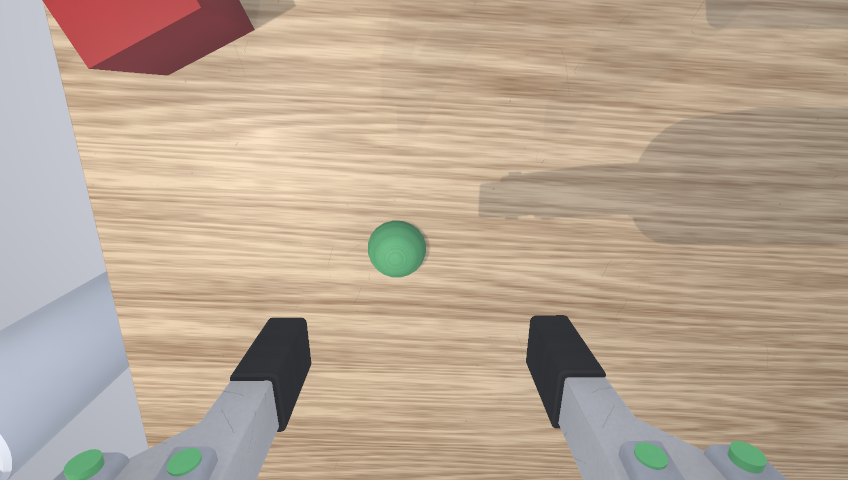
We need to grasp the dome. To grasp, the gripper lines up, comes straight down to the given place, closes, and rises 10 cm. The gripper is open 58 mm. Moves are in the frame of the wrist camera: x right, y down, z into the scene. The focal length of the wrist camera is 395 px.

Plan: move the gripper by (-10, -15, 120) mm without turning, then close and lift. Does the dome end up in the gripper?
No.
